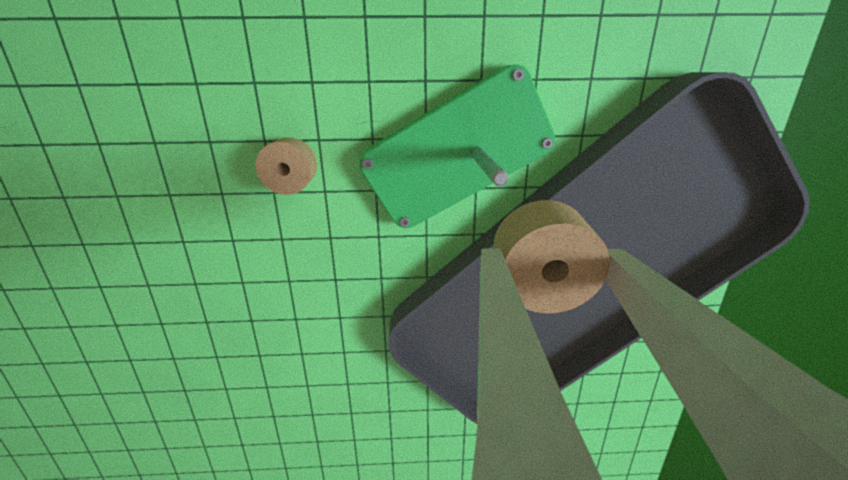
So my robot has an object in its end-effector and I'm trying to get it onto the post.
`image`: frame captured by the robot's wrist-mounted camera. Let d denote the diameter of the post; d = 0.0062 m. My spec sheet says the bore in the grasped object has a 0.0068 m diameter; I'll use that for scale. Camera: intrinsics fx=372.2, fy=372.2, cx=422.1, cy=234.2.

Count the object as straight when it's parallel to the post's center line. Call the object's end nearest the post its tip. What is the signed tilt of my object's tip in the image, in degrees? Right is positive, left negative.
4°
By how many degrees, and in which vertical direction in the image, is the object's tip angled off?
4° up
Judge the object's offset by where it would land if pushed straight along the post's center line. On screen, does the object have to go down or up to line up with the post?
Up
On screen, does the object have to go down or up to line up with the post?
Up
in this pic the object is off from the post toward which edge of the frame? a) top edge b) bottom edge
b
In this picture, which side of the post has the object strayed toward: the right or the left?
It has strayed toward the right.
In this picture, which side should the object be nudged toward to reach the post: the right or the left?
It should be nudged toward the left.
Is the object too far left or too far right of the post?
right
